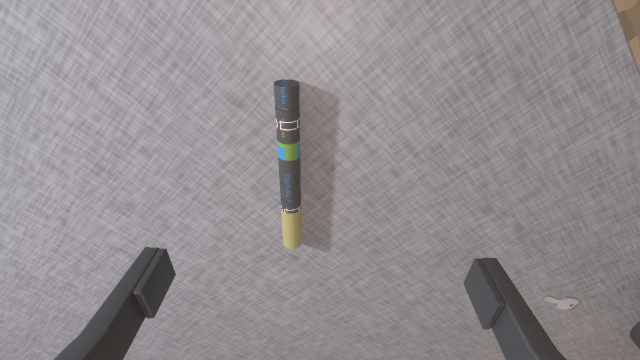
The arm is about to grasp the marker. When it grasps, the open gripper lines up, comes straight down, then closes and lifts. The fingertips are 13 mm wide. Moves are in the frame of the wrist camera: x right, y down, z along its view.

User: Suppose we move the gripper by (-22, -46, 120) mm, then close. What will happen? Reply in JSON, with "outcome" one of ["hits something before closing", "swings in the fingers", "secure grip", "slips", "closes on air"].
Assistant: {"outcome": "secure grip"}

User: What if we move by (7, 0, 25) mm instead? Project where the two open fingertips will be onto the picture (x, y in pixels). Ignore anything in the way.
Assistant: (216, 245) and (455, 253)

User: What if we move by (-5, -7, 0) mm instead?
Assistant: (156, 242) and (452, 251)
